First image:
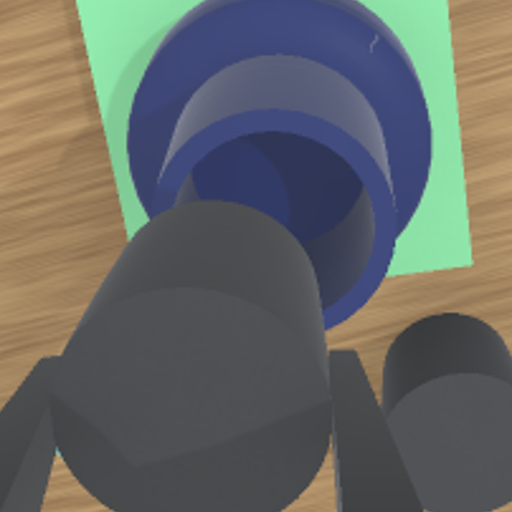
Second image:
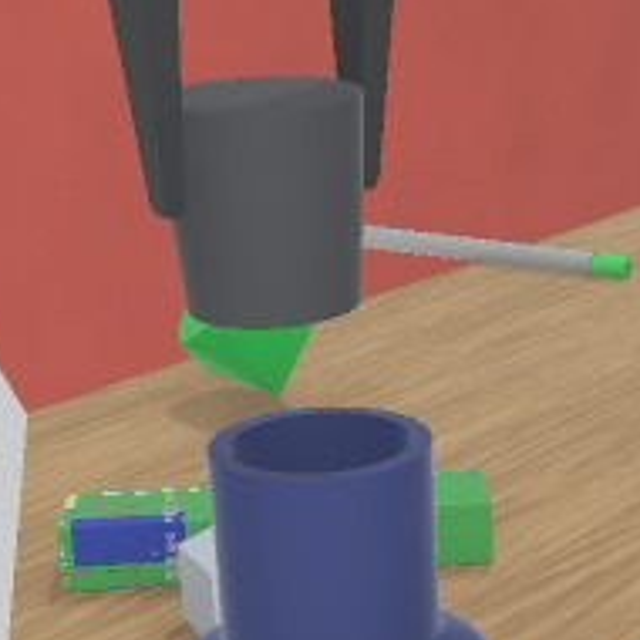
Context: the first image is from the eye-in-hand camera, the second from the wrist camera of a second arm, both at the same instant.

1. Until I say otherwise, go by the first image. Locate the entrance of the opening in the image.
(273, 230)

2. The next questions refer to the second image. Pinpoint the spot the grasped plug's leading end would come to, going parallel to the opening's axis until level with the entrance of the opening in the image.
(285, 451)

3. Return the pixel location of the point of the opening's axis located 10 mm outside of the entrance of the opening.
(316, 382)

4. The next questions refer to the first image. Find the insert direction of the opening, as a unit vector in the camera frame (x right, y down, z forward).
[0.01, -0.45, 0.89]

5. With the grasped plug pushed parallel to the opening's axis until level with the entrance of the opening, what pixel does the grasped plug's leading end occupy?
(226, 232)

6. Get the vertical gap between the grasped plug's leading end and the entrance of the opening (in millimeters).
24.2 mm

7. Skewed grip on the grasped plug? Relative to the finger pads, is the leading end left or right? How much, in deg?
right, 2°

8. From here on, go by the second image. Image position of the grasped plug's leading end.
(274, 303)

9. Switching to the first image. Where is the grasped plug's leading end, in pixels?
(216, 297)

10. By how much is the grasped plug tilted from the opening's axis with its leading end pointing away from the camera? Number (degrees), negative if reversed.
-1

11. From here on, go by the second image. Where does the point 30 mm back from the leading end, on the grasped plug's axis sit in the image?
(259, 108)

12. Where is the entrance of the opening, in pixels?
(320, 441)

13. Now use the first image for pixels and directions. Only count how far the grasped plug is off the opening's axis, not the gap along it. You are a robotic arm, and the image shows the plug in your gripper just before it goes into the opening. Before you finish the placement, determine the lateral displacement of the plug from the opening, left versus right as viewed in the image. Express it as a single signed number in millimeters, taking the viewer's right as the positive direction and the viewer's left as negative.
-6.7 mm

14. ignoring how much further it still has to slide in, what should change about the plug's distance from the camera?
make it closer

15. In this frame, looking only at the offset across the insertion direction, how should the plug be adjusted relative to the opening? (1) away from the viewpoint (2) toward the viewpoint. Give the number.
2

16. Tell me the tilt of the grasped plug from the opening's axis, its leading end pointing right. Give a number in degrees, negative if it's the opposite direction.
1

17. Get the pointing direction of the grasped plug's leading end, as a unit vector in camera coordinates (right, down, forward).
[0.03, -0.47, 0.88]
